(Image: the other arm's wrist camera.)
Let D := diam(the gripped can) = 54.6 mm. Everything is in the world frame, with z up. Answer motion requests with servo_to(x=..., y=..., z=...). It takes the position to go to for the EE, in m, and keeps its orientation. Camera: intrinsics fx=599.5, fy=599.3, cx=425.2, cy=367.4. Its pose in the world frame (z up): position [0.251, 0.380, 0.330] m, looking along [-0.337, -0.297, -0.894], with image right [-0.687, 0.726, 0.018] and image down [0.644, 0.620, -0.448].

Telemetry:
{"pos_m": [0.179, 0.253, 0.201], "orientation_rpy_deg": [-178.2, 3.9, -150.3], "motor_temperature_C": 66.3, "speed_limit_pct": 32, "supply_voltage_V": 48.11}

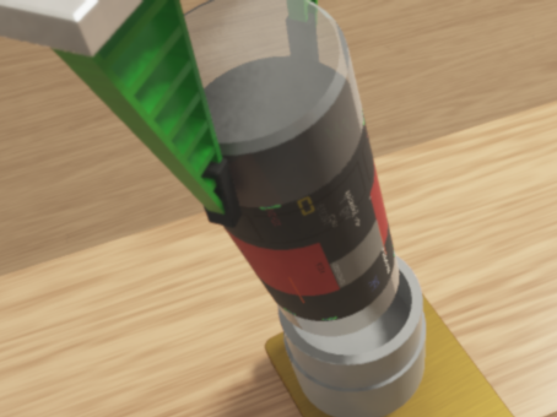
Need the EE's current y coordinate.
0.253 m
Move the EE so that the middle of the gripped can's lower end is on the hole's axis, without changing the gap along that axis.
servo_to(x=0.171, y=0.249, z=0.201)
